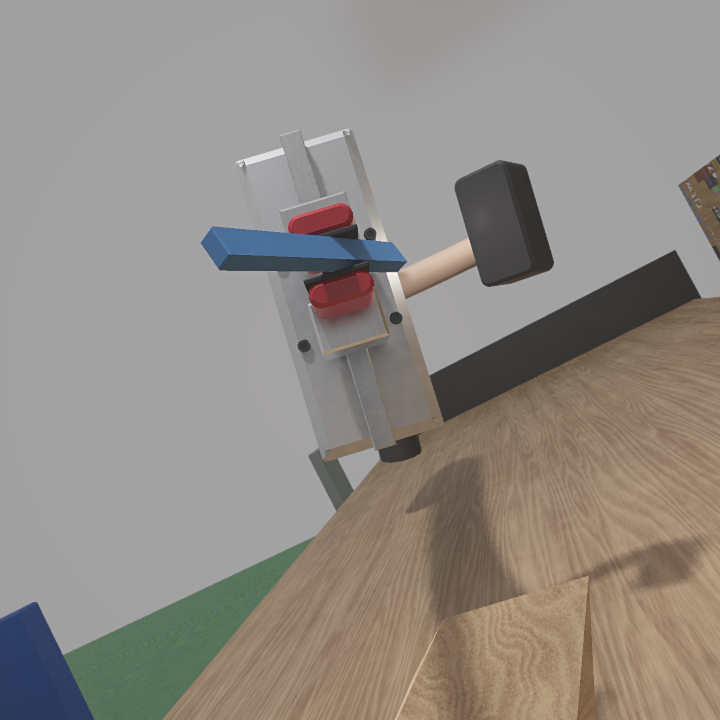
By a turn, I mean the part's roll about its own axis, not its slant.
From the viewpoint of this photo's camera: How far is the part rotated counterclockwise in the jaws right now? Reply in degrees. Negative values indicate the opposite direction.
22
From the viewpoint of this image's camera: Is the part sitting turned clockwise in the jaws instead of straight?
No
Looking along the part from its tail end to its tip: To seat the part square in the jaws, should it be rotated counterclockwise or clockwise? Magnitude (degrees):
22° counterclockwise
